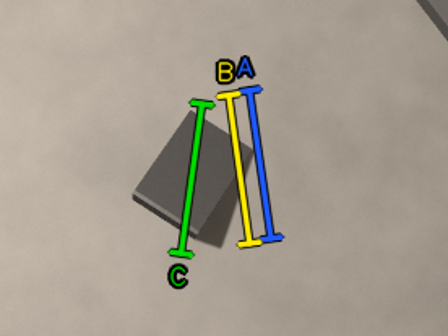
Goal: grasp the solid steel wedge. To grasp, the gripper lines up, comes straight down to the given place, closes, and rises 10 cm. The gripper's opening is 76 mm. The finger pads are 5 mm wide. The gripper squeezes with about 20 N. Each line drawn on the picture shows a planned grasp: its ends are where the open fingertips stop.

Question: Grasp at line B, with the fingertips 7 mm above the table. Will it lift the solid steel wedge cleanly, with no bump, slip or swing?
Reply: No.
